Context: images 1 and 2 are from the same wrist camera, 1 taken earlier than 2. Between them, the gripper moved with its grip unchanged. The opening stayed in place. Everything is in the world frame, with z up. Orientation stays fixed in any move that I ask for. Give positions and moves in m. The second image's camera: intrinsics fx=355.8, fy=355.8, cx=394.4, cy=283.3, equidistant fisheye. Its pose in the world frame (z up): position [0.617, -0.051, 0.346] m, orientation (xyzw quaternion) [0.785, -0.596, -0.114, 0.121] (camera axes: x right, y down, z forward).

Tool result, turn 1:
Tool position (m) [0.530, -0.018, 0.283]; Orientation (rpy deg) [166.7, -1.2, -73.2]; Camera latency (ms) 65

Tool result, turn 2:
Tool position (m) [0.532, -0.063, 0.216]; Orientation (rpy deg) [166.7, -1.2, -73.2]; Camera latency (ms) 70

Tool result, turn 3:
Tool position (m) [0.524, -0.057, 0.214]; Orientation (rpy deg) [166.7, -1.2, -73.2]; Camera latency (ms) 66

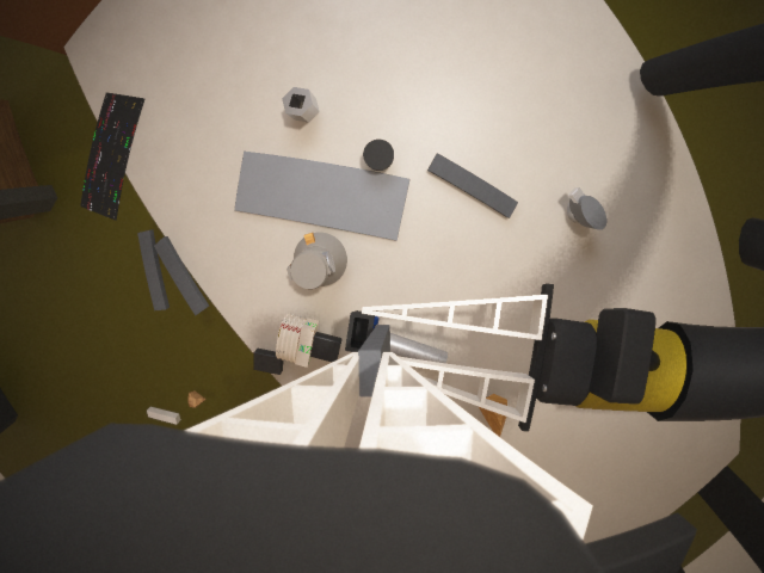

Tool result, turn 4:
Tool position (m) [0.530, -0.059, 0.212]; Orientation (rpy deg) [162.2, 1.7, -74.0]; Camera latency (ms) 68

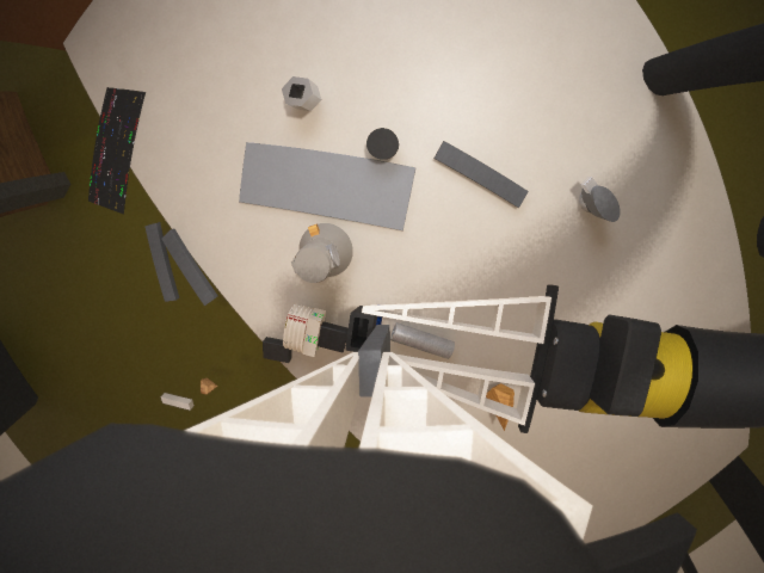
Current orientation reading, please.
[162.2, 1.7, -74.0]
